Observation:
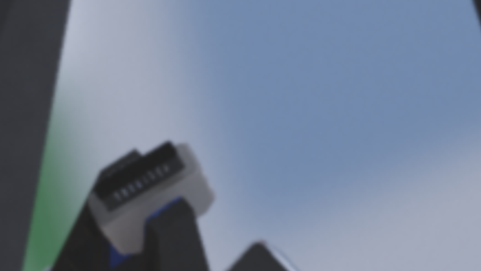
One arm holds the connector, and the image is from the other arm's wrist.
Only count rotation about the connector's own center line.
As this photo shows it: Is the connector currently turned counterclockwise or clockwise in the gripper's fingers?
Clockwise
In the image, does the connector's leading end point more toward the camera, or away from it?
Toward
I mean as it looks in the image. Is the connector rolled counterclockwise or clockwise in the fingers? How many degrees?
14° clockwise
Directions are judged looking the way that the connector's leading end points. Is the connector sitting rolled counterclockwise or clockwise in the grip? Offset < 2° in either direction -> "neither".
Counterclockwise
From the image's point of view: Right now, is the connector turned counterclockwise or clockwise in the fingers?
Clockwise
